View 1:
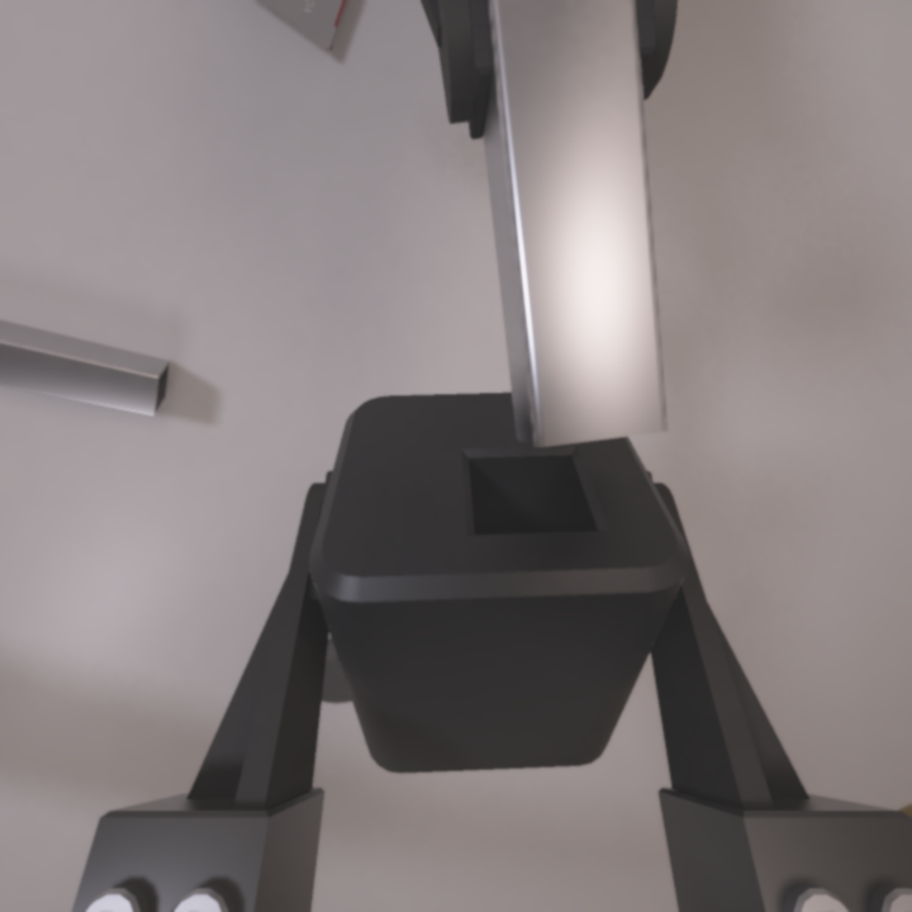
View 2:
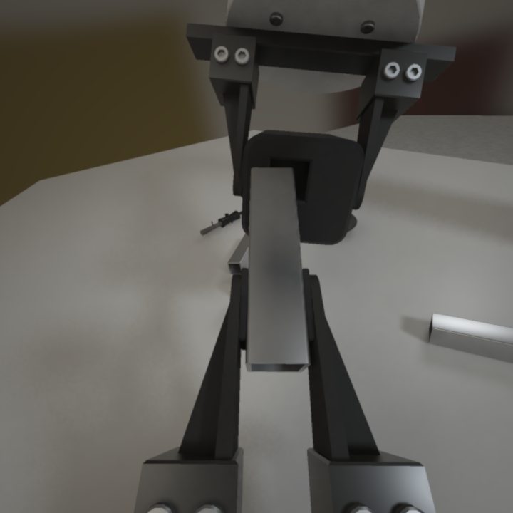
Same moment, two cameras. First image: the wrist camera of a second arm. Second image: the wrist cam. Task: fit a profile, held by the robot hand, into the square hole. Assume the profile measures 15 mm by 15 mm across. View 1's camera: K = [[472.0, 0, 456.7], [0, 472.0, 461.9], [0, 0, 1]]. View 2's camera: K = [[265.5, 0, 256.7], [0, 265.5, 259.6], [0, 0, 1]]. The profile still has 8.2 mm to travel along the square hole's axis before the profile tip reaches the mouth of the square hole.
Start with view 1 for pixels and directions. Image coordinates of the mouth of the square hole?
[528, 485]

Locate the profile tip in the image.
[583, 435]

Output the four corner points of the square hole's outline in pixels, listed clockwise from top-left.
[468, 452], [571, 449], [599, 525], [474, 529]

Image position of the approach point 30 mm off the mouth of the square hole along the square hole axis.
[553, 251]

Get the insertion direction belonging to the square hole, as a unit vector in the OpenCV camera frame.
[0.01, 0.78, 0.63]

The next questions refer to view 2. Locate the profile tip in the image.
[271, 183]

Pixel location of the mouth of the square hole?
[288, 181]

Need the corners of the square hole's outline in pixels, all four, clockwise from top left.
[270, 159], [310, 162], [304, 201], [267, 198]

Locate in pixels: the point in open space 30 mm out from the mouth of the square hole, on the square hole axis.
[289, 201]

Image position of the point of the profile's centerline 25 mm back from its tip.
[272, 239]

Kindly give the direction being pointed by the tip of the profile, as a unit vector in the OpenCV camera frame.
[0.01, -0.87, 0.50]

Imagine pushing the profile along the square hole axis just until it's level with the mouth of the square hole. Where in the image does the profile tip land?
[272, 179]

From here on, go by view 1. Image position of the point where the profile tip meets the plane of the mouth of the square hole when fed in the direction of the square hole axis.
[574, 484]

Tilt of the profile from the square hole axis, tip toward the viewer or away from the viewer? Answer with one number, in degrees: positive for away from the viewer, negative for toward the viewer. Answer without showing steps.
-30

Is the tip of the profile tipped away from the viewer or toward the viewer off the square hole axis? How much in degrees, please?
Toward, 30°

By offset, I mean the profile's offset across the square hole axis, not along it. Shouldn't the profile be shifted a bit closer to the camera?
Yes

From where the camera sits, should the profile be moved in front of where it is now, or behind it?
in front

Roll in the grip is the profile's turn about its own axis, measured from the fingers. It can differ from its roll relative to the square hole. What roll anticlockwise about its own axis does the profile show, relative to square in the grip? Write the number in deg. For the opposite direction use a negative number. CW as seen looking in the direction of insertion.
0

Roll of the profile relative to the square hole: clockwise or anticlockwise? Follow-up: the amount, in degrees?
Anticlockwise, 2°

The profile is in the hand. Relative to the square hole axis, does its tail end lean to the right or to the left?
Left

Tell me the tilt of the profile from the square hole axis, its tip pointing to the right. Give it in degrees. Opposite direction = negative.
14
